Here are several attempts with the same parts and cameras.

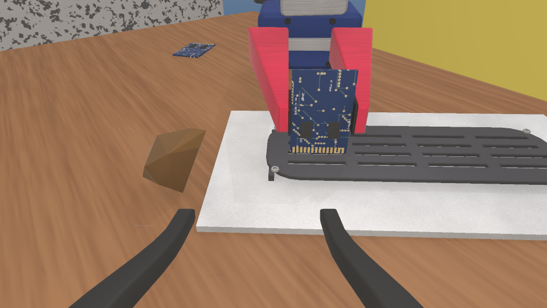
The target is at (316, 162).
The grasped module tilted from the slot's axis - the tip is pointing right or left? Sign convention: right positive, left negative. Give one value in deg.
0
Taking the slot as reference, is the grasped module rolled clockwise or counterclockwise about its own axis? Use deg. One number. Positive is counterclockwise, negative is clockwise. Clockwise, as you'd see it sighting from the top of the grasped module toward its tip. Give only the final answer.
0
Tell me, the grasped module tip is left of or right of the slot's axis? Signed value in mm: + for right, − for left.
0
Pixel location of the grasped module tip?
(317, 152)
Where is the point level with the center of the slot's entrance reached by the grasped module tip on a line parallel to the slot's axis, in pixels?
(316, 162)

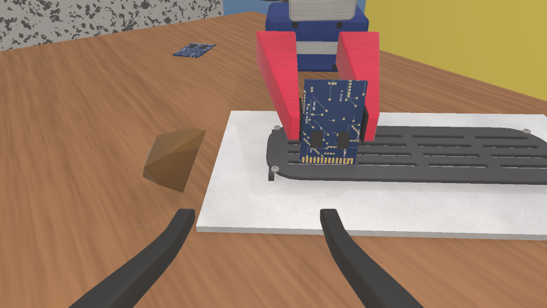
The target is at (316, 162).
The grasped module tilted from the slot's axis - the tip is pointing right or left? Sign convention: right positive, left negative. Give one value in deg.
0
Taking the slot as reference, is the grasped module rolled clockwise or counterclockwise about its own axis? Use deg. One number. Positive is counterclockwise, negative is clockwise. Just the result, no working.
0
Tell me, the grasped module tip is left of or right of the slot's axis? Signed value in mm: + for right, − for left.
5
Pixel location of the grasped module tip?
(327, 163)
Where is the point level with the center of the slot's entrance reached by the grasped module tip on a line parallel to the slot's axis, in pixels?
(326, 163)

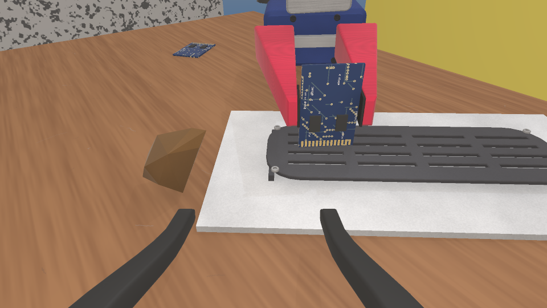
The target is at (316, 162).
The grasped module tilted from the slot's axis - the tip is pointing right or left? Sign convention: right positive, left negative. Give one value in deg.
0
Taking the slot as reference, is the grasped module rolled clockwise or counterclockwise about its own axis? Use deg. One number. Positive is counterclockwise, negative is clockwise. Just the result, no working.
6
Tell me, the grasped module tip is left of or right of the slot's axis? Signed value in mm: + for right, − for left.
4
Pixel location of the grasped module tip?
(325, 145)
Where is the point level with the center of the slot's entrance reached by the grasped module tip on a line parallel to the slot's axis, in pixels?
(324, 156)

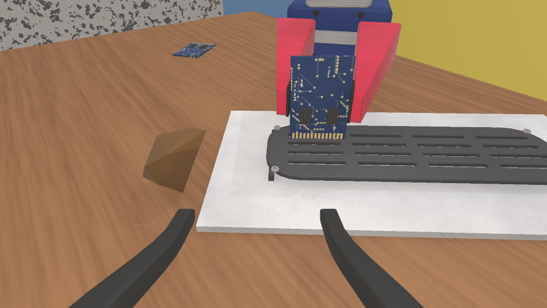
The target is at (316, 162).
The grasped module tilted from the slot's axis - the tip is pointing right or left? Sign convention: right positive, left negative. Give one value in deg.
0
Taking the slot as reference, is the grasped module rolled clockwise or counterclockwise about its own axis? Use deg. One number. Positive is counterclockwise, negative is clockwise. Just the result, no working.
0
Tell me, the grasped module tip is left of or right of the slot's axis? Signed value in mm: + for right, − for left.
-1
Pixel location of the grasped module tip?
(316, 138)
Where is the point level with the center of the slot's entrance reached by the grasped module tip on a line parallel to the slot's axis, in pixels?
(315, 154)

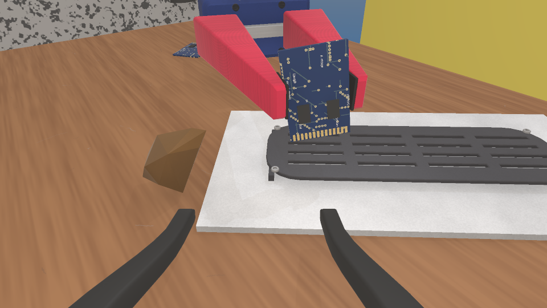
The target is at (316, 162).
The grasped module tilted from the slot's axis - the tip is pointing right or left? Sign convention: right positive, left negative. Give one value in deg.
8
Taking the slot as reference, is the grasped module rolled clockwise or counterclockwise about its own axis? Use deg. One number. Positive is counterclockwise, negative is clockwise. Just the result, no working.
6
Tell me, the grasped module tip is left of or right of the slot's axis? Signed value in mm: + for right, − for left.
1
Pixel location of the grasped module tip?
(320, 136)
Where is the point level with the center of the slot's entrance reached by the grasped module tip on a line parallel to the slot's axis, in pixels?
(317, 167)

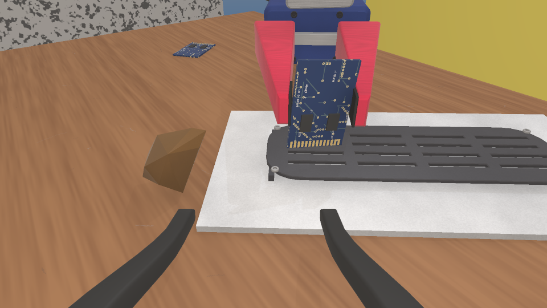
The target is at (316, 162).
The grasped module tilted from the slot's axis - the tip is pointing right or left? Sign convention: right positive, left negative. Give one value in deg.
-5
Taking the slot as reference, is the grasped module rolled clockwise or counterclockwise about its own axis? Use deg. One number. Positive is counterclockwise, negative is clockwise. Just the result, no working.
15
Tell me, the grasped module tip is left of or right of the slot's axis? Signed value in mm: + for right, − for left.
-2
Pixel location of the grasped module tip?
(314, 146)
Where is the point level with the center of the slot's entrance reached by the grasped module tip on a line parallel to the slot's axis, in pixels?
(312, 164)

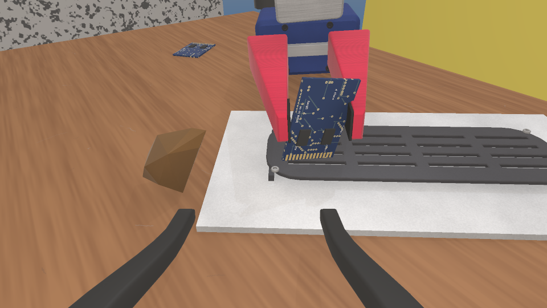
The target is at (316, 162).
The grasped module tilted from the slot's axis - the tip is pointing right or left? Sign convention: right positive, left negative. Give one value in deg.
-11
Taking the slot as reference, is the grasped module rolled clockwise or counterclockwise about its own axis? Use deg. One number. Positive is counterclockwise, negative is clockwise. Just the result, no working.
22
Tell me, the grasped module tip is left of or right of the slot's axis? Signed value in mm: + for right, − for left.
-5
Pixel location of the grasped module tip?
(307, 158)
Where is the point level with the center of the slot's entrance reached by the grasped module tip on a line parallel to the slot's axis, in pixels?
(307, 165)

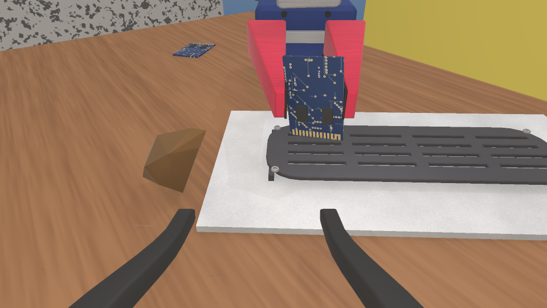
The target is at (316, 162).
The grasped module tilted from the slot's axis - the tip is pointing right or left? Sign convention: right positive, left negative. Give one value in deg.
6
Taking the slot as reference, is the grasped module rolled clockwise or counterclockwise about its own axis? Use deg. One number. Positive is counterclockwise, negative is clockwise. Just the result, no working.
-20
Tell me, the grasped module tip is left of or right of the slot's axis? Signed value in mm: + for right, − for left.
-1
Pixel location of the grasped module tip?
(316, 137)
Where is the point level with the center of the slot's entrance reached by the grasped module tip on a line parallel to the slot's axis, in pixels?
(315, 151)
